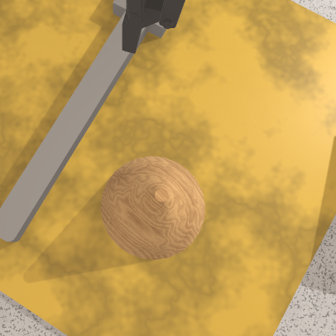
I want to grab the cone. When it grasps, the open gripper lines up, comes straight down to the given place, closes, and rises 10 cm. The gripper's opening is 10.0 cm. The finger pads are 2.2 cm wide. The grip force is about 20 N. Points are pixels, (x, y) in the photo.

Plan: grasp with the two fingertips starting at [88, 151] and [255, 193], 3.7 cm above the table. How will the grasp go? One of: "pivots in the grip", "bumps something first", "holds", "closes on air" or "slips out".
slips out
